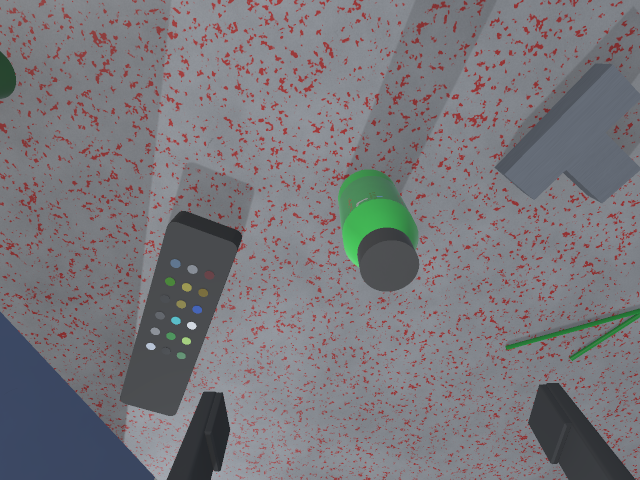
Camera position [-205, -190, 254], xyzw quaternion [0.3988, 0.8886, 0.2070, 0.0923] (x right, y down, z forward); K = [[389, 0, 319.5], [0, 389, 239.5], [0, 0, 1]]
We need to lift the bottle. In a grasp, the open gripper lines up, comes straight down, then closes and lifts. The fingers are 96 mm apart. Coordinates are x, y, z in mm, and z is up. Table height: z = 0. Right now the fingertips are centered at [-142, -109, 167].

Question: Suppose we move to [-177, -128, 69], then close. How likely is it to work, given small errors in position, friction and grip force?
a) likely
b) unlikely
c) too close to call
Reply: b
